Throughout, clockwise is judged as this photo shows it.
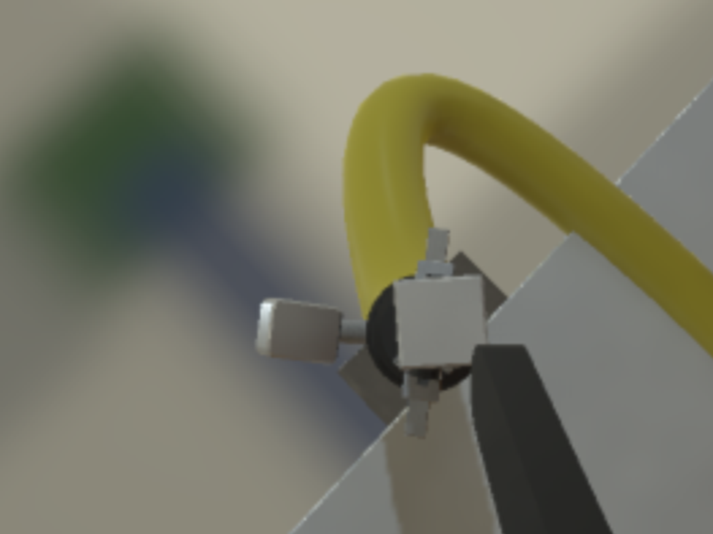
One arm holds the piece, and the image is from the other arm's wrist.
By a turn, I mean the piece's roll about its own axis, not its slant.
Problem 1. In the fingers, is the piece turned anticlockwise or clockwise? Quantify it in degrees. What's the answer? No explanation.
anticlockwise, 11°

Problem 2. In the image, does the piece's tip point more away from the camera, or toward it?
toward
